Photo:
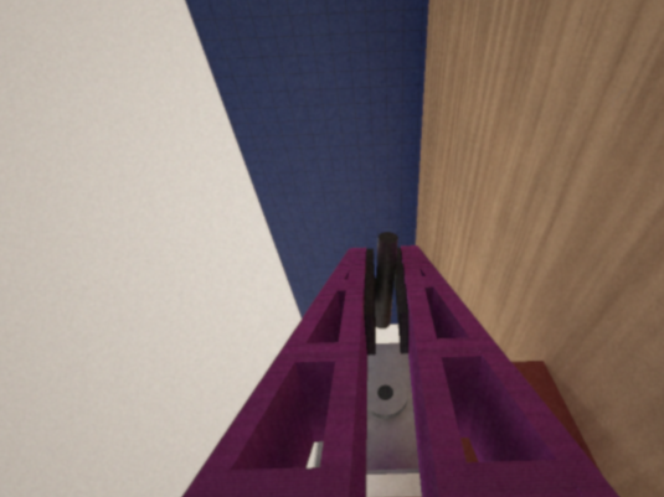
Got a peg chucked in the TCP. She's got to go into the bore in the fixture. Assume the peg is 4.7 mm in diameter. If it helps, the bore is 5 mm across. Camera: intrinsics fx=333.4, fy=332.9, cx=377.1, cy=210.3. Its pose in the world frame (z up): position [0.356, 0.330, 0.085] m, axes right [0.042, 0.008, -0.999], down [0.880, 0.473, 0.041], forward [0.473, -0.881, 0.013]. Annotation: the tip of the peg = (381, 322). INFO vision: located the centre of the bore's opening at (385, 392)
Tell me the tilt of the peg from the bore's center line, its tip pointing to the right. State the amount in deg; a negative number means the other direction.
-5
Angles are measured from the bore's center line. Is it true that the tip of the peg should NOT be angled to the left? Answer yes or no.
yes
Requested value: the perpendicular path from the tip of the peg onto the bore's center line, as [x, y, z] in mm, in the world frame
[0.0, 1.2, 0.0]
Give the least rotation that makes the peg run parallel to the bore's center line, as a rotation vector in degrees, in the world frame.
[0, 5, 1]
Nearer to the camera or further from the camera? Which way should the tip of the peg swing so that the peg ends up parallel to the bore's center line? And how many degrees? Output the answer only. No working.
Nearer, 1 degree
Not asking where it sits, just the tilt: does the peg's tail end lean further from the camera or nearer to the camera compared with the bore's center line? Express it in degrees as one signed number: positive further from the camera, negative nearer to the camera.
-1
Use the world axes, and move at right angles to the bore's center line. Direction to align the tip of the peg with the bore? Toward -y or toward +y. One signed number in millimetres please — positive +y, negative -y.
1
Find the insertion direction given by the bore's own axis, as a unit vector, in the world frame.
[1.00, 0.00, 0.00]
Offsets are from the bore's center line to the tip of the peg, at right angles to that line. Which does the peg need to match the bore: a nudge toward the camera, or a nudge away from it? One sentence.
It needs a nudge toward the camera.
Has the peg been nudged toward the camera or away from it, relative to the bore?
Away from it
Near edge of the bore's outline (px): (385, 400)
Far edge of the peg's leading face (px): (381, 315)
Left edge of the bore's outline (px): (377, 392)
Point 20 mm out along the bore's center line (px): (383, 347)
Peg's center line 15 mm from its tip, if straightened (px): (379, 278)
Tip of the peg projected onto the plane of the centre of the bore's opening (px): (385, 388)
